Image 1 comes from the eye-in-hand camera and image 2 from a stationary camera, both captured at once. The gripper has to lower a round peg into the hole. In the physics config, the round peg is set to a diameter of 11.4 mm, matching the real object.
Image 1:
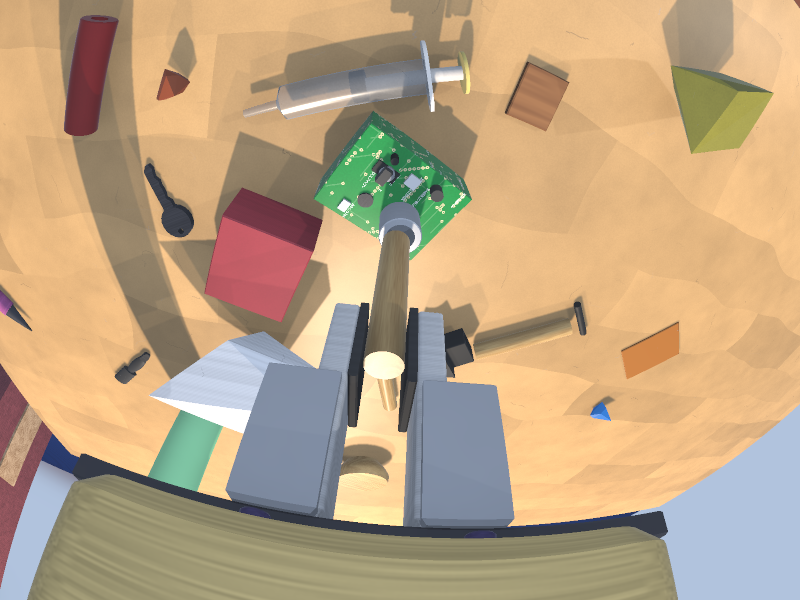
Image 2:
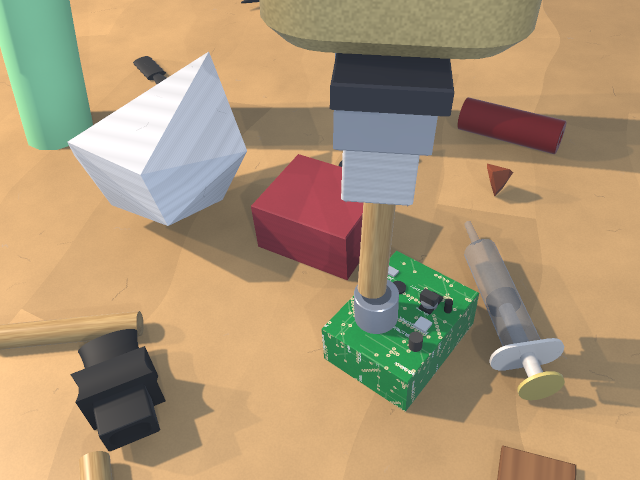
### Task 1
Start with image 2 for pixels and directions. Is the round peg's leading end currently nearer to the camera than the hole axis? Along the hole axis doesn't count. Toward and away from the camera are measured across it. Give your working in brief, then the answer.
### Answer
Image 2: tip at (371, 288), hole at (376, 293)
Image 1: tip at (396, 242), hole at (400, 237)
Let g be the gap along the axis, d the offset away from image 2's camera, and s the offset to the right in image 2
s ≈ -1.8 mm
In image 2 it looks 2.0 mm out along the axis: 0.64 g + 0.77 d = 2.0
In image 1 it looks -1.8 mm across the axis (right is positive): -1.0 d + 0.1 s = -1.8
Solving: g = 1.2 mm, d = 1.6 mm
Answer: No
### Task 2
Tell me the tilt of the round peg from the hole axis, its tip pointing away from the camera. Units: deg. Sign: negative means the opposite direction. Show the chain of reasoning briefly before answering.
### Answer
If it were straight, the round peg would be seen about 40° from end-on
It's seen about 44° from end-on
Its tail end leans 44 - 40 = 4° further from the camera, so its tip points nearer to the camera
Answer: -4
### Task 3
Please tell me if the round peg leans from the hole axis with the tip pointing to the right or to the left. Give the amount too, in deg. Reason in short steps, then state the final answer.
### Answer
Tip at (371, 288)
30 mm back along its center line: (377, 231)
If it were straight, that would be at (372, 235)
The difference has a component of 4.8 px to the right
At about 2.75 px/mm, that's 4.8 / 2.75 = 1.7 mm
Its tail end leans asin(1.7 / 30) = 3° that way, so its tip points to the left
Answer: Left, 3°
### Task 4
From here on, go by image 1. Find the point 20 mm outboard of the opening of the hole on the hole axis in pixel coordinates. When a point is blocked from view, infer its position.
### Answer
(401, 266)
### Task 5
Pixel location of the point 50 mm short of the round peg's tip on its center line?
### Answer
(388, 322)
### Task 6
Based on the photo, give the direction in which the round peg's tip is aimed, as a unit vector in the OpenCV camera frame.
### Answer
[0.06, -0.62, 0.78]
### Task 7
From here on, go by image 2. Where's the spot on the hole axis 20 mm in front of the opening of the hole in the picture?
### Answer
(376, 259)
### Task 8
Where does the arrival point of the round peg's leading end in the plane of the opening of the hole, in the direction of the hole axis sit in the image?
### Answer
(371, 290)
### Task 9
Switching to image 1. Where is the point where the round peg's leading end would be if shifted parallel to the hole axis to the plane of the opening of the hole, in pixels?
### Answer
(396, 240)
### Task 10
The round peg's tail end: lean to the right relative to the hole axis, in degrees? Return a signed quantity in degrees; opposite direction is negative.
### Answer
-4
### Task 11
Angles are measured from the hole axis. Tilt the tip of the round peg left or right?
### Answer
Left
